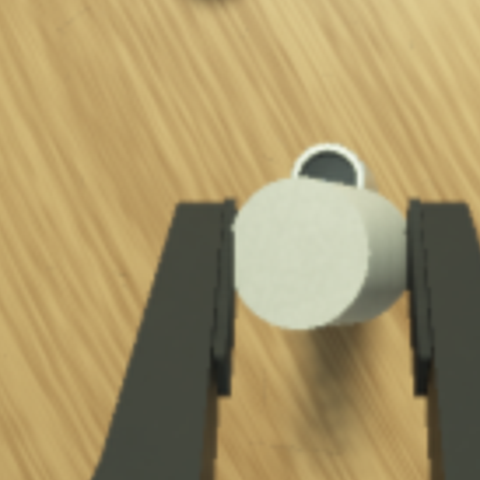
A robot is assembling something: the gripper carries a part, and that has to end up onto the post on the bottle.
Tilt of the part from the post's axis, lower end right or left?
Right

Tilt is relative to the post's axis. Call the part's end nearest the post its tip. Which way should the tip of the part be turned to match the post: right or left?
Left

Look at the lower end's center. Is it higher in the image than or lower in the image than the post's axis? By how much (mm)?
Lower, 10.8 mm

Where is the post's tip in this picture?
(327, 179)

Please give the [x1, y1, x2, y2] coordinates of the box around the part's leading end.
[288, 188, 415, 322]

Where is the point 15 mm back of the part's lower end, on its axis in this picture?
(299, 253)

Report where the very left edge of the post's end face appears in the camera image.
(290, 179)

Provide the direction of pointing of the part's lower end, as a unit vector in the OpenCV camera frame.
[0.37, 0.18, 0.91]

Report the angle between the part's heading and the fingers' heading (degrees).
55.1 degrees

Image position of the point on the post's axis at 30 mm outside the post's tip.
(320, 162)

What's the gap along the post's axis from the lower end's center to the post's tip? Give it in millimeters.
Unclear from nearly end-on: about 20 to 37 mm. A side view would settle it.

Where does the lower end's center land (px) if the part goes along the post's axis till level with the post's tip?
(352, 255)

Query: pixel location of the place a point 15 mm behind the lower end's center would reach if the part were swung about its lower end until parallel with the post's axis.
(349, 255)

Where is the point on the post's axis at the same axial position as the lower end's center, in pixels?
(319, 160)
